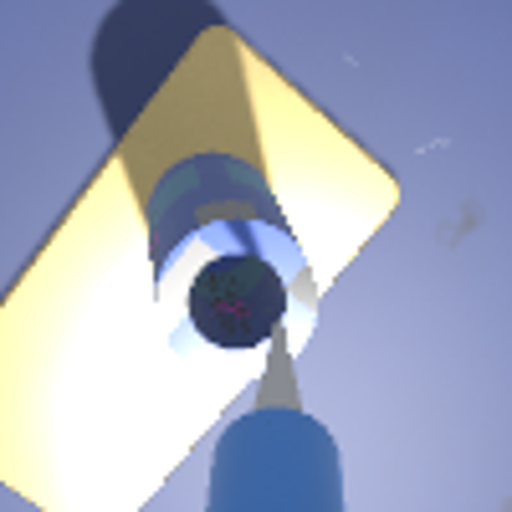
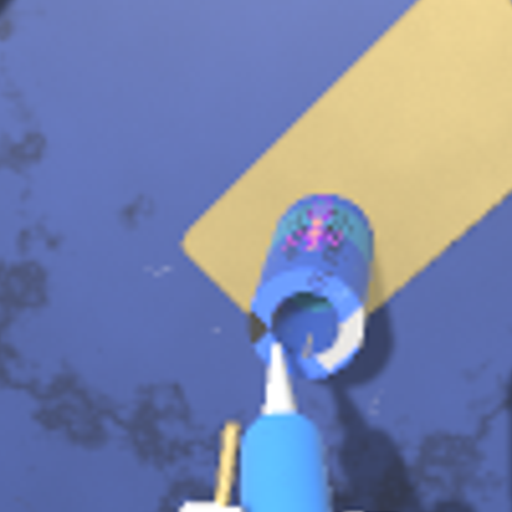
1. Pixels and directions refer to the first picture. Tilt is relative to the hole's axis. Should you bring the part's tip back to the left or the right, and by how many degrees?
The left, 7°

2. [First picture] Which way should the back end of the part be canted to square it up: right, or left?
It should be canted right.

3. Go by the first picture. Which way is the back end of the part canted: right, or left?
It's canted left.

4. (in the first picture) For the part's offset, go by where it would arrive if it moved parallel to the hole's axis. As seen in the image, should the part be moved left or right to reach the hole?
Left

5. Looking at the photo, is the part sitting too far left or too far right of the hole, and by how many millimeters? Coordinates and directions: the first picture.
Too far right, 4.5 mm
